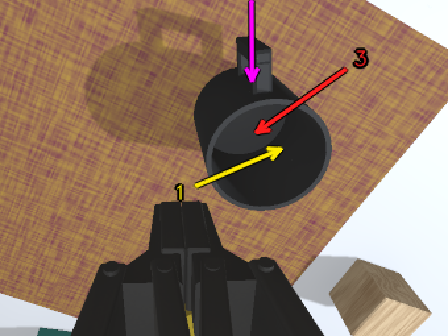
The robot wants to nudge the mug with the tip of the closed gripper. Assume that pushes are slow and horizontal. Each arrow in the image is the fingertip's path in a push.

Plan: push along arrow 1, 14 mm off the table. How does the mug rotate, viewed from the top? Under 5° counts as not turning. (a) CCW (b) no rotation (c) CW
a
